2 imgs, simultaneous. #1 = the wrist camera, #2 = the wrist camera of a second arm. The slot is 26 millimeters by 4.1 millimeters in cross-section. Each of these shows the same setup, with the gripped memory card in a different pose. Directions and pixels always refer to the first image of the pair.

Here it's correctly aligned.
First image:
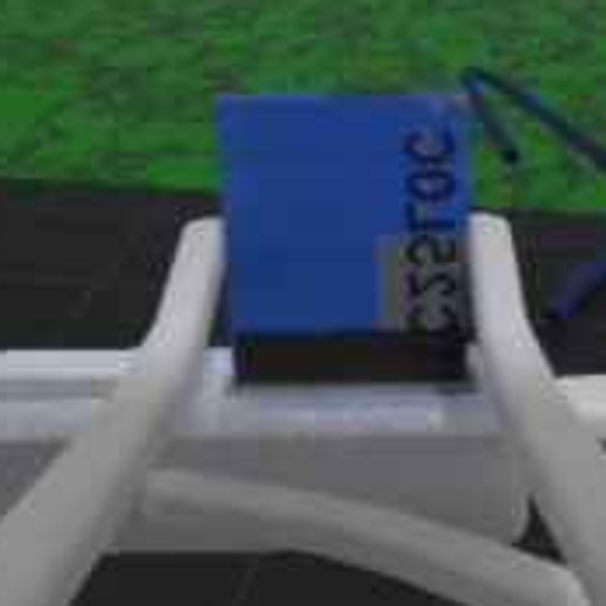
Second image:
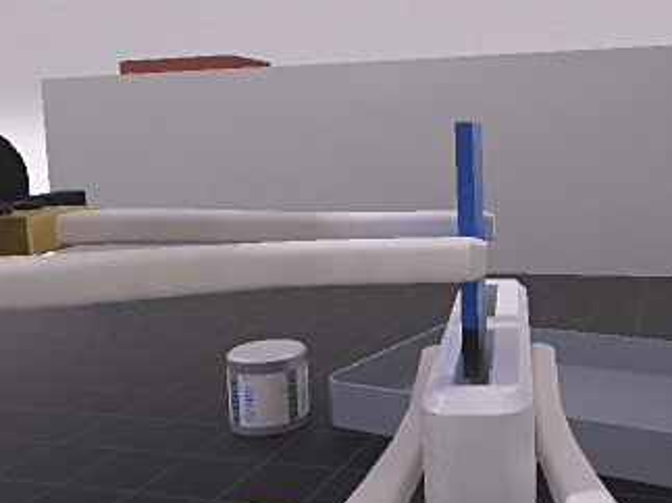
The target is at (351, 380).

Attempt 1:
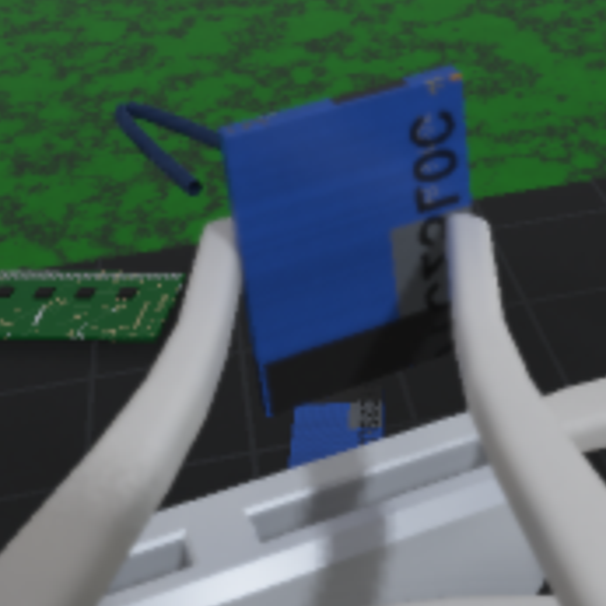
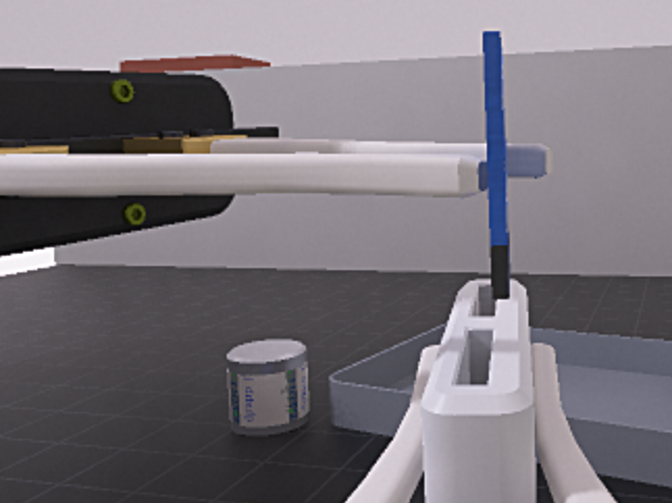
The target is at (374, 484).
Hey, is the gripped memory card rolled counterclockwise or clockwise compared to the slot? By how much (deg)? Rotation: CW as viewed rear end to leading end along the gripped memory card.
0°

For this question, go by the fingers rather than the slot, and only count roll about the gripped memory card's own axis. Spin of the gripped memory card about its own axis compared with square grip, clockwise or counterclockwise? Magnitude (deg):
23° counterclockwise

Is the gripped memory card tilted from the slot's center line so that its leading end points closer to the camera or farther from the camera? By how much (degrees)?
2° farther

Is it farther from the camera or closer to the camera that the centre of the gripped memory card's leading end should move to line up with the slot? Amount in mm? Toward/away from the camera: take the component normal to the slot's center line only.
4.4 mm closer

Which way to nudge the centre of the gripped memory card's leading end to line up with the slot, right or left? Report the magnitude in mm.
0.6 mm left

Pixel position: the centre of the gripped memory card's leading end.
(373, 374)

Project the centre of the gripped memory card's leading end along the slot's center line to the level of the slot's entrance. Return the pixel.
(378, 454)

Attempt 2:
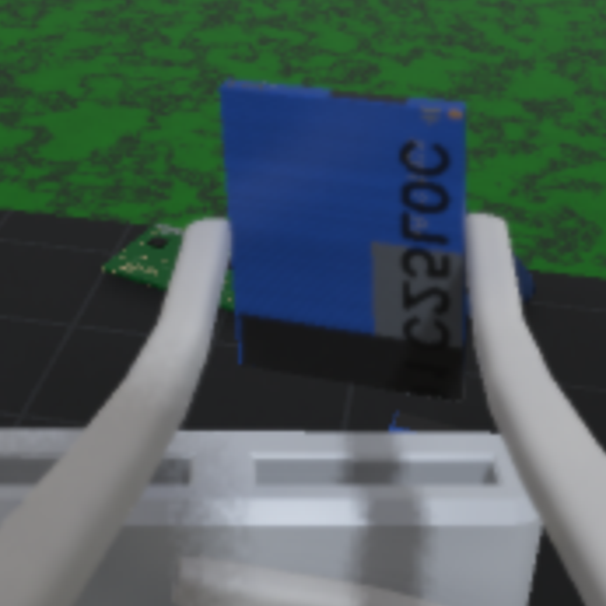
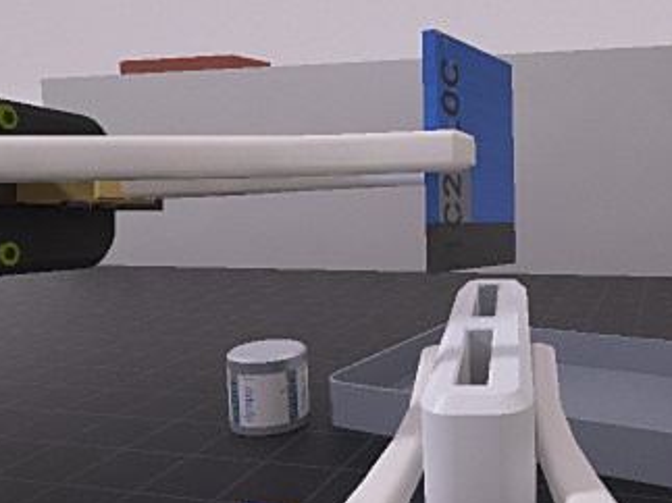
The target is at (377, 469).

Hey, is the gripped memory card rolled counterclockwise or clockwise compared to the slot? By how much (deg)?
24° clockwise

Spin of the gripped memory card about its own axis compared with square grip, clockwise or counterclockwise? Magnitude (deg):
16° clockwise

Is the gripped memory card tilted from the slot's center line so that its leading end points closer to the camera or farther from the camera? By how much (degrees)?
2° farther

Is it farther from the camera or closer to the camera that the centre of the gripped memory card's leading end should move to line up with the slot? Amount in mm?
0.8 mm farther

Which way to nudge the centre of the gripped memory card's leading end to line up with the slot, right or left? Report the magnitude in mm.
4.0 mm right

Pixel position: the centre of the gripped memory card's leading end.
(350, 378)

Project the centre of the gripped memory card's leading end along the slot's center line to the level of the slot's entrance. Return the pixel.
(339, 469)

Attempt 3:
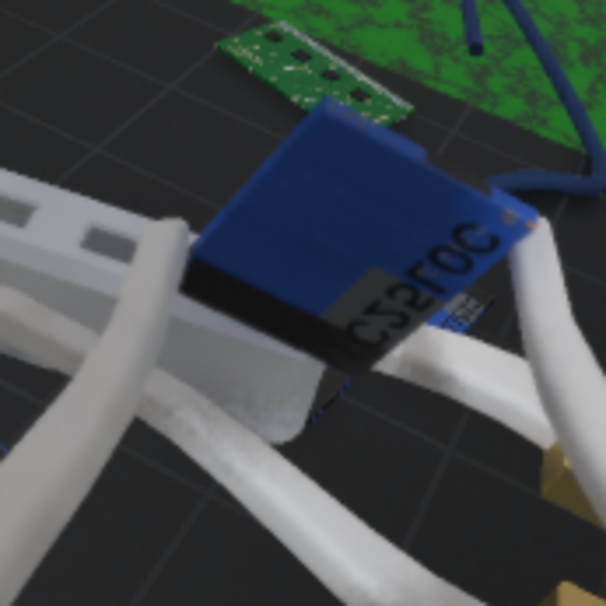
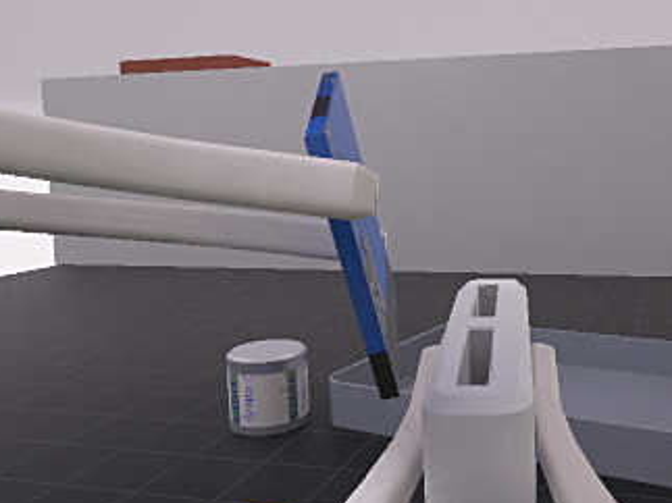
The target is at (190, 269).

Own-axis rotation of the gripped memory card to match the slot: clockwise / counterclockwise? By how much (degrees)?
8° clockwise

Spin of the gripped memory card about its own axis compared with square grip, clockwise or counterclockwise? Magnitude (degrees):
7° clockwise

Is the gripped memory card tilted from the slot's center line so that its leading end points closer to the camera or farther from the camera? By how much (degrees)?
9° farther

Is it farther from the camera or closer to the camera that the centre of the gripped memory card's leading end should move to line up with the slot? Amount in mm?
11.1 mm farther

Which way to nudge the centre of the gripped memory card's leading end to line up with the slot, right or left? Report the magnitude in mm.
9.6 mm left

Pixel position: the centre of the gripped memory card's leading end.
(263, 326)

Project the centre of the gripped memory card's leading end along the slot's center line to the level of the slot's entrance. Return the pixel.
(252, 361)
